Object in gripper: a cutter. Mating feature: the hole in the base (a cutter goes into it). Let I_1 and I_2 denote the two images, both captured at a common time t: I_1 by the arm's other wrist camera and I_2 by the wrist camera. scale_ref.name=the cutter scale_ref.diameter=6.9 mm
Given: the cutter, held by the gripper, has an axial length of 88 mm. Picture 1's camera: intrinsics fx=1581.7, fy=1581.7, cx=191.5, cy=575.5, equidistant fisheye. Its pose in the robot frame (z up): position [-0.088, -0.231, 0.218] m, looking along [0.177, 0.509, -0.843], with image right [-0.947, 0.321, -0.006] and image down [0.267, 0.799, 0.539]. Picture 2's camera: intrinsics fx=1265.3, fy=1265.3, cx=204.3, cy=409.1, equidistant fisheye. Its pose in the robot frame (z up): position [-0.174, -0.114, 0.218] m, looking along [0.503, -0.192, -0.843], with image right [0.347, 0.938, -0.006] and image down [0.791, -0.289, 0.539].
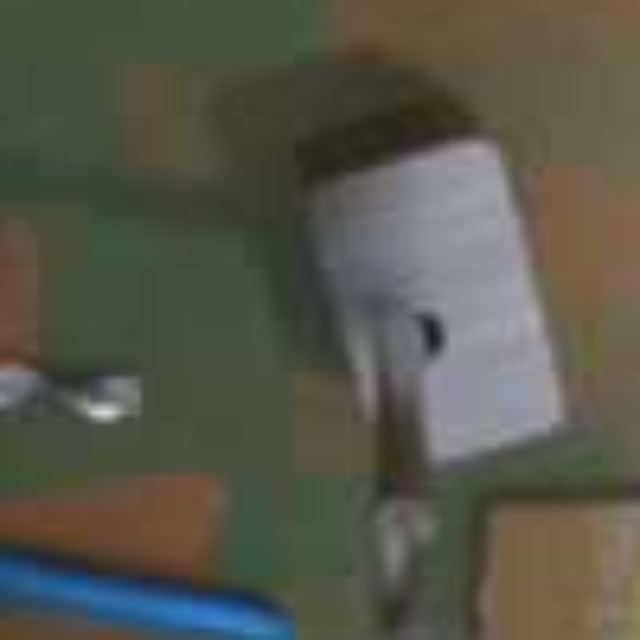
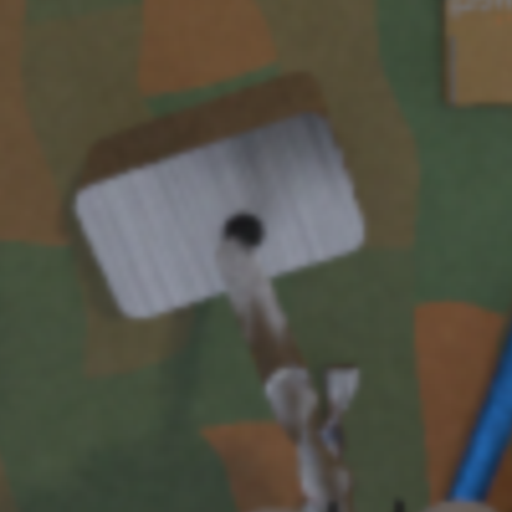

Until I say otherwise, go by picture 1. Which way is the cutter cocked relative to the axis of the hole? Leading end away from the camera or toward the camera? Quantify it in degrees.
toward, 9 deg
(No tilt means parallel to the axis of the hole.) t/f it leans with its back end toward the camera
false
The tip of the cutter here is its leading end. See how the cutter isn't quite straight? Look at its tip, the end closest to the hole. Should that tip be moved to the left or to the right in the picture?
Left
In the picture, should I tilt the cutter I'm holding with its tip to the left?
Yes
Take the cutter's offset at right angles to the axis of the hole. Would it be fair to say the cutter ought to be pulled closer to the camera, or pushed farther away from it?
pushed
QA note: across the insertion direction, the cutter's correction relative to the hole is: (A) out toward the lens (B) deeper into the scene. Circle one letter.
B
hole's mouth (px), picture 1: (419, 337)
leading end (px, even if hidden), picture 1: (398, 330)
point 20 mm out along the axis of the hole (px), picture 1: (438, 403)
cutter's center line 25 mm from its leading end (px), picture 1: (401, 448)
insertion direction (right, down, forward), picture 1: [0.01, -0.54, 0.84]
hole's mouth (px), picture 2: (243, 232)
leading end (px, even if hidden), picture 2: (233, 253)
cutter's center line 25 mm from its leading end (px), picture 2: (267, 334)
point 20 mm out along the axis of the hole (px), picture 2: (246, 286)
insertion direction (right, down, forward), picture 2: [0.01, -0.54, 0.84]
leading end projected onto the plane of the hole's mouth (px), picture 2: (233, 249)
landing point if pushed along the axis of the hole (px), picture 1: (397, 325)
